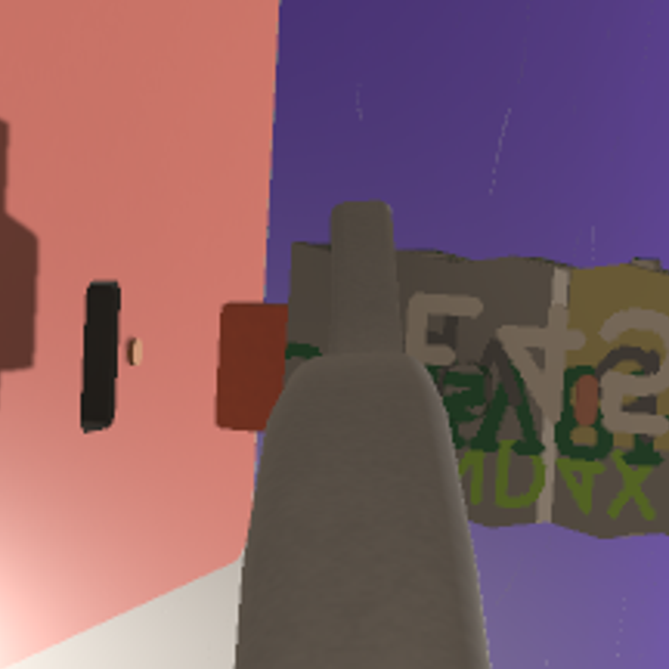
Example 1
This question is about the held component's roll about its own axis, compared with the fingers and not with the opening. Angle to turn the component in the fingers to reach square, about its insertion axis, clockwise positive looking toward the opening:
-24°
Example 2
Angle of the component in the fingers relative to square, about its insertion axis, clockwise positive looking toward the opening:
+24°
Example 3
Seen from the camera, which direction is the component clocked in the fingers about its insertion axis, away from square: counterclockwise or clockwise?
clockwise
